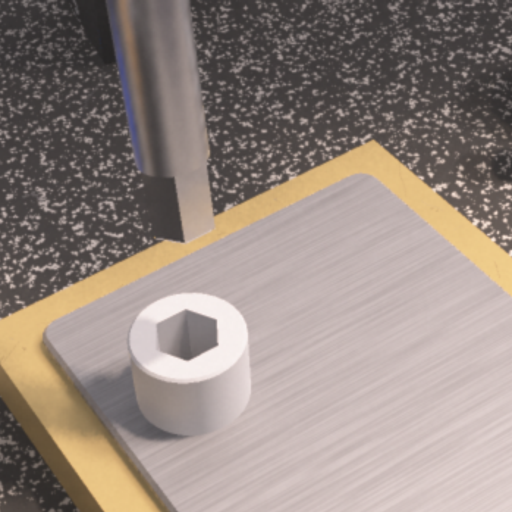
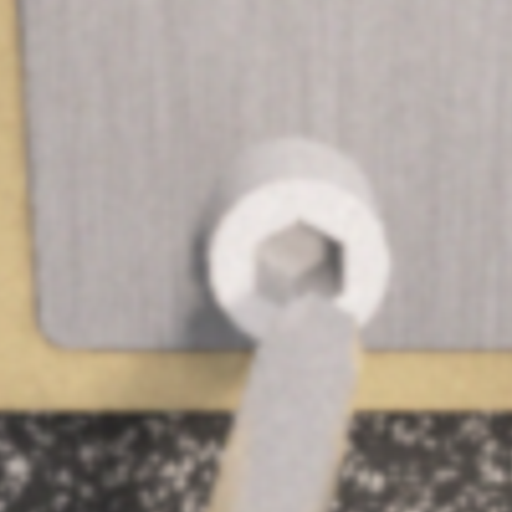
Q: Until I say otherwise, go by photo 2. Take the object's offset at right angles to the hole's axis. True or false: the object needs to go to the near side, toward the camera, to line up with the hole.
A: False
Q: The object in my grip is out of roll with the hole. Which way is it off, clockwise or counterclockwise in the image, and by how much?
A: Counterclockwise, by 4°.
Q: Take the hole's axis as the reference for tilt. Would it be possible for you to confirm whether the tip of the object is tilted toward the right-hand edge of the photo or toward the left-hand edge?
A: It is tilted toward the right-hand edge.
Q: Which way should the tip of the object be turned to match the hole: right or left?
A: Left
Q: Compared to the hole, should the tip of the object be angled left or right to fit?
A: Left.
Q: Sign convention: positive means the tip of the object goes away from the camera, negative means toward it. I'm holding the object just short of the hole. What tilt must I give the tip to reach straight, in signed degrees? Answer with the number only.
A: -3
